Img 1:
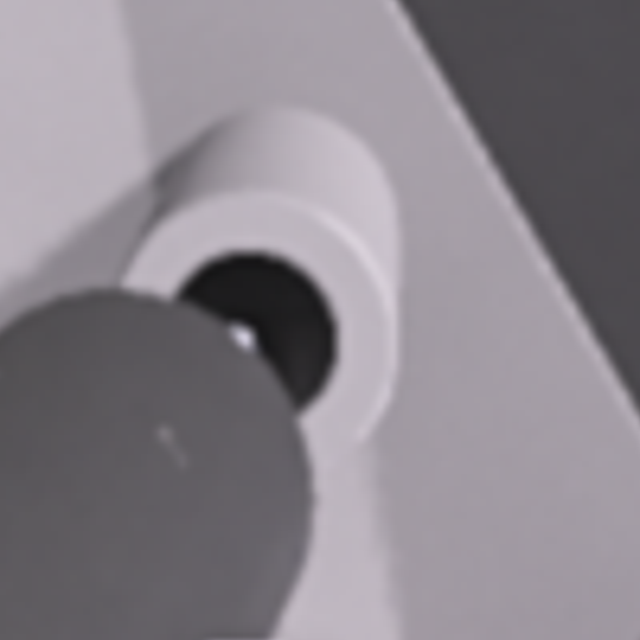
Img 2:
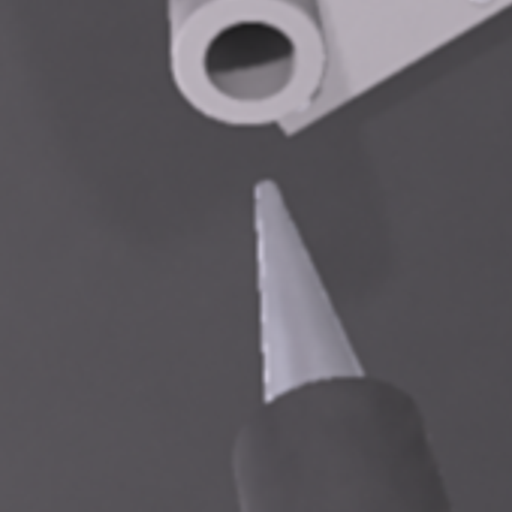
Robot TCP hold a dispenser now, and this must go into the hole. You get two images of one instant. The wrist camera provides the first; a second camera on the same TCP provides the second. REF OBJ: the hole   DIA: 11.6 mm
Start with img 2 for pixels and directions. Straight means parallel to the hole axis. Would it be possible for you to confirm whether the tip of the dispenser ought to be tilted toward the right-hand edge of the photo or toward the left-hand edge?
It ought to be tilted toward the right-hand edge.
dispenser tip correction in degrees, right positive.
4
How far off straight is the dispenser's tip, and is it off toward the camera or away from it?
2°, toward the camera
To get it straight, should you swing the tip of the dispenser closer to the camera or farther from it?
farther
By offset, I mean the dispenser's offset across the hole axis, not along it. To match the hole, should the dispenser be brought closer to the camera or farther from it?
Closer
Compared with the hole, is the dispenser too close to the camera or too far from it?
Too far
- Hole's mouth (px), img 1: (251, 337)
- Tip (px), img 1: (233, 348)
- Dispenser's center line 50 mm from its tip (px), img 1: (80, 538)
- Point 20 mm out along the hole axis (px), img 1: (235, 403)
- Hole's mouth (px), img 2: (250, 61)
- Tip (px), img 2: (266, 188)
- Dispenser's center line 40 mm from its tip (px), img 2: (331, 452)
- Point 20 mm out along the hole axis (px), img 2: (262, 156)
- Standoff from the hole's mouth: 21.4 mm
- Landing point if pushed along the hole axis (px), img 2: (253, 85)
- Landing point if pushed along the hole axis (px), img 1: (250, 283)
